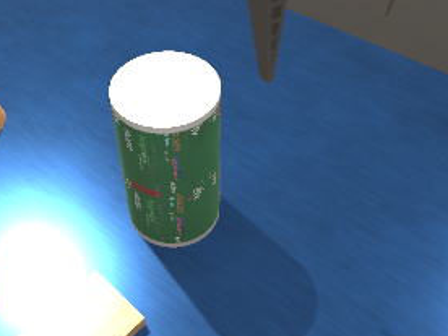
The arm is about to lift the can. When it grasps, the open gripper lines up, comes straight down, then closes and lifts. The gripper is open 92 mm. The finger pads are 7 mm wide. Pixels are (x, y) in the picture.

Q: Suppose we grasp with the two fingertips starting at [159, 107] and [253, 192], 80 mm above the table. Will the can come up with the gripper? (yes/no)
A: no
